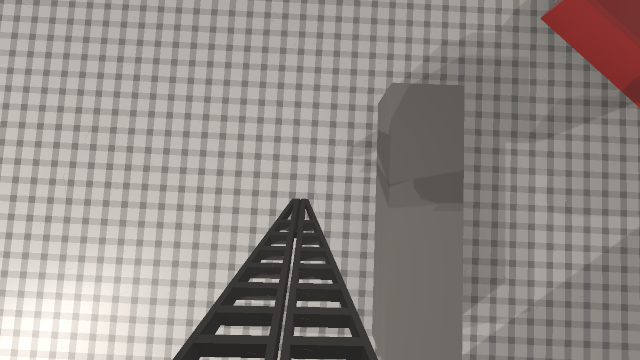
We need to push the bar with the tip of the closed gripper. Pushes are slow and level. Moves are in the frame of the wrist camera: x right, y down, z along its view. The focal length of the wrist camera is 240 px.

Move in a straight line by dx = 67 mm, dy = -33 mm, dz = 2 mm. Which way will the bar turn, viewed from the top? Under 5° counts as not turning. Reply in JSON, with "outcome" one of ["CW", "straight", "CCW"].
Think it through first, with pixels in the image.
The push goes from (300, 201) to (422, 141).
In the image, it goes mostly right.
The center of mass is at (414, 219). Projected to the push's height, it's at (422, 221).
The push's line passes above the center of mass.
Pushing right, above the center of mass, turns it clockwise.
Answer: {"outcome": "CW"}
